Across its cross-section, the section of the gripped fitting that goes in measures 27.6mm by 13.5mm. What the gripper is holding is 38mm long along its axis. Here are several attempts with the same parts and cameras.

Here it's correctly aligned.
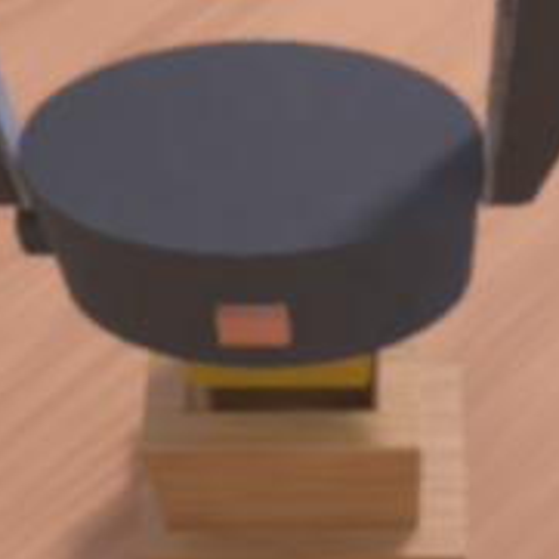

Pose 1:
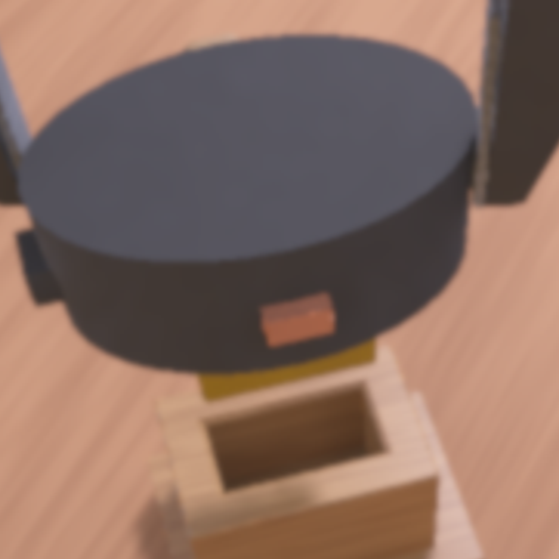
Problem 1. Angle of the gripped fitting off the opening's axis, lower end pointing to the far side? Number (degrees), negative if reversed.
0
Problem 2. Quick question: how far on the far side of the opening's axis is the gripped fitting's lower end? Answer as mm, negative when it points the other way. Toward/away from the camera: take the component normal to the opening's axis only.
0.2
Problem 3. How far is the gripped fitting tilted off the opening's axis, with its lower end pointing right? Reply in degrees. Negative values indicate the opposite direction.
0
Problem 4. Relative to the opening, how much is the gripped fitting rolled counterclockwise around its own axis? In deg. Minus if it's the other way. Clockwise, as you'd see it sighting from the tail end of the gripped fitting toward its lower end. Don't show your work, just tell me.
0
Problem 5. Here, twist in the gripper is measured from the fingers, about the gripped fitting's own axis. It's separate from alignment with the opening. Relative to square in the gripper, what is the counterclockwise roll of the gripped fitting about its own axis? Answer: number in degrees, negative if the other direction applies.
17
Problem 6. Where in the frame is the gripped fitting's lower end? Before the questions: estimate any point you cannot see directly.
(281, 352)
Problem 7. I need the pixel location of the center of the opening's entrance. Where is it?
(294, 436)
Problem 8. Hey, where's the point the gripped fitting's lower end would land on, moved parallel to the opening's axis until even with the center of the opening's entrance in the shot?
(293, 435)
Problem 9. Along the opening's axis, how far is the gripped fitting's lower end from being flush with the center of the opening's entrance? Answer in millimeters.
21.3 mm

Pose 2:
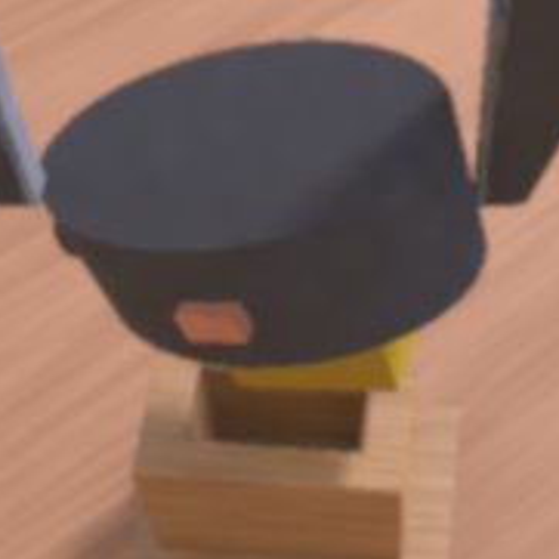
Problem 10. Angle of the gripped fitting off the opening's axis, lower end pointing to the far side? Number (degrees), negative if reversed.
-6
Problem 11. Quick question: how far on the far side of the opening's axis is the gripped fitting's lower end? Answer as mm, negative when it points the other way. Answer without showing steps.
-2.0
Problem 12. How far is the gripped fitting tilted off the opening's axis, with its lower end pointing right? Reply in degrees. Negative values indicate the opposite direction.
15
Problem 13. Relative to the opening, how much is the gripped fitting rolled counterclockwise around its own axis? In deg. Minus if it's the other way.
-11
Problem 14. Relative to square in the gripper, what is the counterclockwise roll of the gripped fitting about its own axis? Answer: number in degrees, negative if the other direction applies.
-16
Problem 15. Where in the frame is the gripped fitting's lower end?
(330, 356)
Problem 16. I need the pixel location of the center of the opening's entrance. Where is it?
(277, 405)
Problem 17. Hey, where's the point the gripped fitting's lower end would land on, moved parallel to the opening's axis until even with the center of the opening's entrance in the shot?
(334, 409)
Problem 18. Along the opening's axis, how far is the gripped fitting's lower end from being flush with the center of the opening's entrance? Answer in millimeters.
12.9 mm

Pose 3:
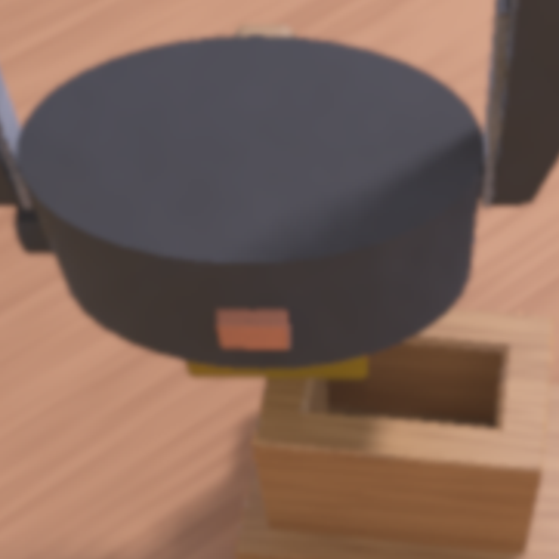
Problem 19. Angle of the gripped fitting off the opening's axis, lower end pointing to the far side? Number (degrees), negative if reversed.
3
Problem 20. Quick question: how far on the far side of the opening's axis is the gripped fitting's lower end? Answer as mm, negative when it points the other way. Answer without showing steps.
7.4
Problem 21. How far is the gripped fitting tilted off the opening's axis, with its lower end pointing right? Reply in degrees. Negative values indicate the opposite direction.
0
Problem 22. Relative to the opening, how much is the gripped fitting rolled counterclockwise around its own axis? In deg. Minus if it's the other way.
7
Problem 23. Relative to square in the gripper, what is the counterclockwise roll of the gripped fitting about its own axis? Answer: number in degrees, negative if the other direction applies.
0
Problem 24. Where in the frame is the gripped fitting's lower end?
(280, 344)
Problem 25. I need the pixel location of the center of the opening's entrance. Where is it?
(407, 377)
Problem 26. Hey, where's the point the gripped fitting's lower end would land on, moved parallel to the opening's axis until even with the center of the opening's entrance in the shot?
(280, 347)
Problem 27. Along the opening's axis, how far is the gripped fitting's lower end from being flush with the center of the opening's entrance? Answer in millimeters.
0.6 mm

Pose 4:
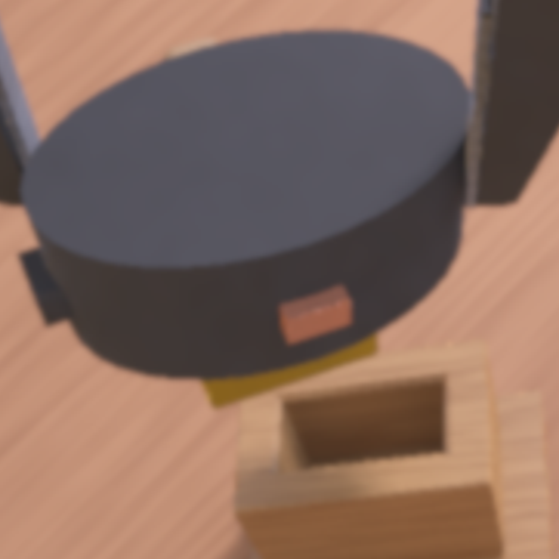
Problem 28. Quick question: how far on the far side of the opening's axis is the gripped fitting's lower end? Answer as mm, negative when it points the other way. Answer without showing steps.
3.0
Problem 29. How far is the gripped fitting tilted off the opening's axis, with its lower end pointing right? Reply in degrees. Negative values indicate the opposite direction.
-10
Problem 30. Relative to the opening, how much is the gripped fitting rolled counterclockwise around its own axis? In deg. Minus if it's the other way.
23
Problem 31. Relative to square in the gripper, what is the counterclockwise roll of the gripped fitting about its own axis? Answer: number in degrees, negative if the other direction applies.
23
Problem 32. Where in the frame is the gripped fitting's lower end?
(281, 352)
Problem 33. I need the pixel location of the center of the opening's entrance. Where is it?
(359, 423)
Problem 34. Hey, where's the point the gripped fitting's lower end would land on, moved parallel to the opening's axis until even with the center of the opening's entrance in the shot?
(313, 427)
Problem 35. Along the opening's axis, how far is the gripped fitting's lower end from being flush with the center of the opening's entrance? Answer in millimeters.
19.3 mm

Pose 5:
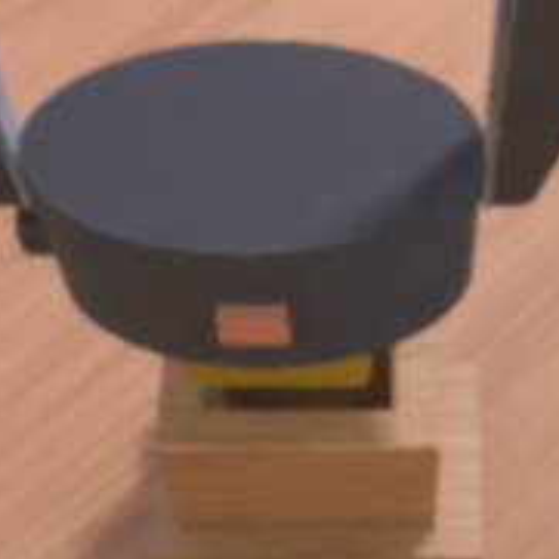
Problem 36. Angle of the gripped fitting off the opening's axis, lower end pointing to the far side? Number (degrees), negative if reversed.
0
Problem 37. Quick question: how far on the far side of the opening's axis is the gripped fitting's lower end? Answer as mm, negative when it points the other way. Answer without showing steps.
1.6
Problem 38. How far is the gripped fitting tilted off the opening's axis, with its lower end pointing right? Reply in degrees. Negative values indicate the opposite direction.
0
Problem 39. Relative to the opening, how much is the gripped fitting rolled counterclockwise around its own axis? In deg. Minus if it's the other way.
0
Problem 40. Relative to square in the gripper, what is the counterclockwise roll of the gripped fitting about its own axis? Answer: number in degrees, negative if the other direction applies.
0
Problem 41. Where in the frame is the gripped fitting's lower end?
(281, 352)
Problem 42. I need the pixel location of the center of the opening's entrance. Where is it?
(299, 368)
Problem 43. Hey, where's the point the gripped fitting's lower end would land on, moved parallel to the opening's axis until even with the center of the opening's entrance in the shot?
(282, 362)
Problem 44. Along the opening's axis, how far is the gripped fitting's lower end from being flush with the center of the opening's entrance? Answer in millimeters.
2.4 mm

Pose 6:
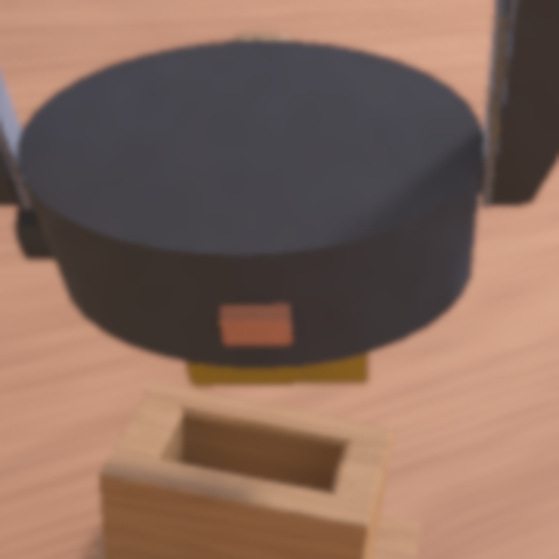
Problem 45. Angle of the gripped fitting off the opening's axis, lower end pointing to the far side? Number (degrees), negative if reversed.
20
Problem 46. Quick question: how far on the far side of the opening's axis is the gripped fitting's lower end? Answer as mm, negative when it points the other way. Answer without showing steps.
-1.4
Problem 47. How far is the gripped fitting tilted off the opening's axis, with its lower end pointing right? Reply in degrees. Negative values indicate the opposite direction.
8
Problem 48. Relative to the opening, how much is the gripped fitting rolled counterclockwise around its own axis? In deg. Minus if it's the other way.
11
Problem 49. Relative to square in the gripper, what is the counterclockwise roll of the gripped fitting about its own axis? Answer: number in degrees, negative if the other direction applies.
1
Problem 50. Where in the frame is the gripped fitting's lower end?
(281, 352)
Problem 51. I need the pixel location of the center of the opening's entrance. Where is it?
(254, 448)
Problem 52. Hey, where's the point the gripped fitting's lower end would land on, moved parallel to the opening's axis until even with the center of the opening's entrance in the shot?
(274, 455)
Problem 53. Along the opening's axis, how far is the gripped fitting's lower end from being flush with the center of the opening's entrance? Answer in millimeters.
19.1 mm
